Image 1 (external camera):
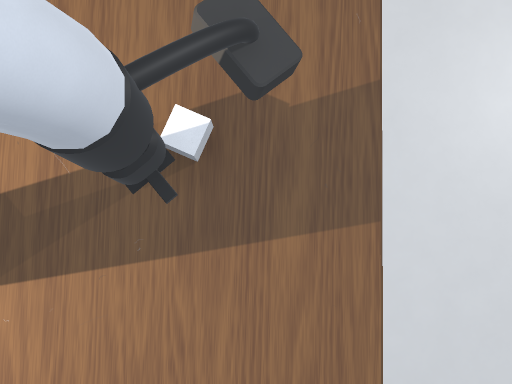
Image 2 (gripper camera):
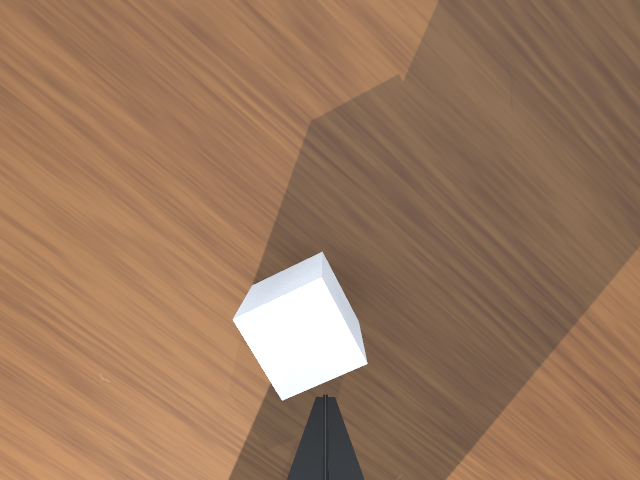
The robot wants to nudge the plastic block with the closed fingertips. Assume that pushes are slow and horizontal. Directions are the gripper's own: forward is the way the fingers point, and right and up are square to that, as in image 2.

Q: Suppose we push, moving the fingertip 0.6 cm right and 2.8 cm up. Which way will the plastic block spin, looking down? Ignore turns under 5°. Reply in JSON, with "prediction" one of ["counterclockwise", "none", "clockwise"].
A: {"prediction": "counterclockwise"}

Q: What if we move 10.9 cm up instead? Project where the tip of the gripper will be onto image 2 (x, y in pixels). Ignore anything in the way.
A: [324, 95]

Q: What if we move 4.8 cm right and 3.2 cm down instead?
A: [447, 478]
